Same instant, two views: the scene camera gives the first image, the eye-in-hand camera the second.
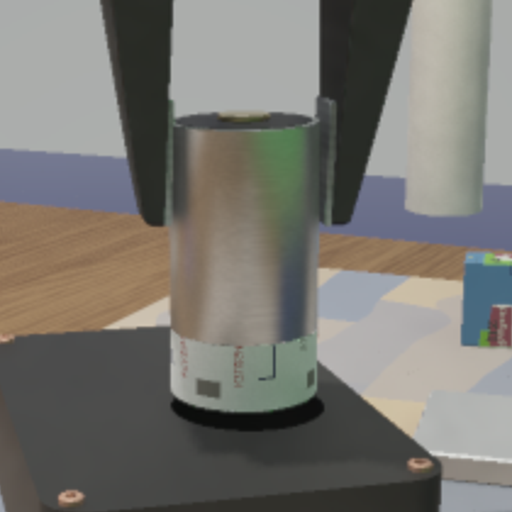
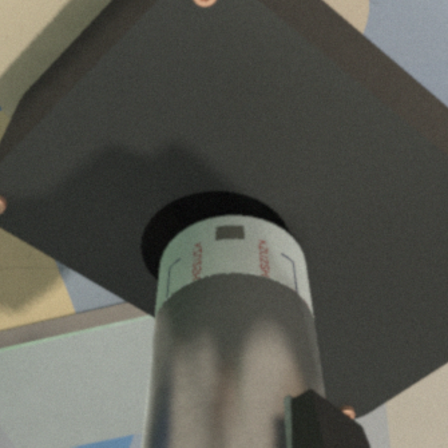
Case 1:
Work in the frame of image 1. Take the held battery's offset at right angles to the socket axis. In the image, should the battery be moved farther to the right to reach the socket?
Yes

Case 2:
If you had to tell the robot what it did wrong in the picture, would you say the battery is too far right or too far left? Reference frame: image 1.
I'd say it's too far left.

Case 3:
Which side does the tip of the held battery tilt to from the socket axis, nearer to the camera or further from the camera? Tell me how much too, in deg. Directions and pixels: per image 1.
further, 1°

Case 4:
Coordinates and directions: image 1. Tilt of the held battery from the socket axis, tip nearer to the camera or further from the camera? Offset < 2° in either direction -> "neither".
neither
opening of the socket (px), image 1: (247, 405)
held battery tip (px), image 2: (232, 270)
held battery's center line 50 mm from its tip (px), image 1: (243, 170)
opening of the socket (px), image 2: (216, 248)
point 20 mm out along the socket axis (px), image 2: (215, 330)
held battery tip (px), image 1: (243, 388)

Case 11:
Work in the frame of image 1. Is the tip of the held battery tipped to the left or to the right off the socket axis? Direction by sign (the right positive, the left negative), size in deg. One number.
0

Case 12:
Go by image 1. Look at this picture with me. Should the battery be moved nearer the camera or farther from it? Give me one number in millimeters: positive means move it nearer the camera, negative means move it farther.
+6 mm

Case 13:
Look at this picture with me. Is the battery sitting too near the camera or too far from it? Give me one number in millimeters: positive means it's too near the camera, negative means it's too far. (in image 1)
-6 mm
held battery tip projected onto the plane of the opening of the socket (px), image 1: (243, 396)
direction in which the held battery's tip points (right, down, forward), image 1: [0.02, 0.97, 0.25]
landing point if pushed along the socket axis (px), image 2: (232, 262)
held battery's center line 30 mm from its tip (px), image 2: (235, 405)

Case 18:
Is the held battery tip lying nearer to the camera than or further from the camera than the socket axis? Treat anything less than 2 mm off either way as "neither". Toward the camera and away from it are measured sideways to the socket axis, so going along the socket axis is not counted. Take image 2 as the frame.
further

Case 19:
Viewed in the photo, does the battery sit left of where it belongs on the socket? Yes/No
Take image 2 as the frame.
No

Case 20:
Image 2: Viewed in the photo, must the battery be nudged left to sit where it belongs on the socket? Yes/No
Yes
